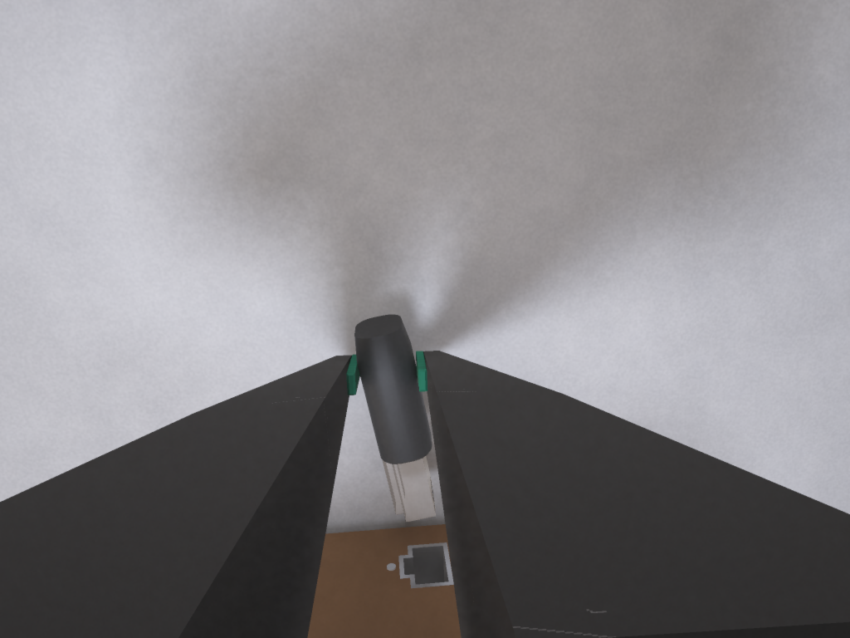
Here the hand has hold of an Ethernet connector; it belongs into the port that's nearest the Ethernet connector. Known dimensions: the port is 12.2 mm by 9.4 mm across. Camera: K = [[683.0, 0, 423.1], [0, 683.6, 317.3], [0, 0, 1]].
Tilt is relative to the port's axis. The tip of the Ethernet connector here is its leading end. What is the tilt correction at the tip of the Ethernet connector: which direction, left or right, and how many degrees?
Left, 9°
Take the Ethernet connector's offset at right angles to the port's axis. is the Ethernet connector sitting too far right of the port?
no
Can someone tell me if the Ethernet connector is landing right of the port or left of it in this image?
It's landing left of it.
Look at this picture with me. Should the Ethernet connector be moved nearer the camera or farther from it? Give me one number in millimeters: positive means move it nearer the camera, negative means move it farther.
+4.2 mm
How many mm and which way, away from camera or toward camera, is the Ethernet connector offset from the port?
4.2 mm away from the camera.
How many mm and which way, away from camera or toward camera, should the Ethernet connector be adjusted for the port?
4.2 mm toward the camera.
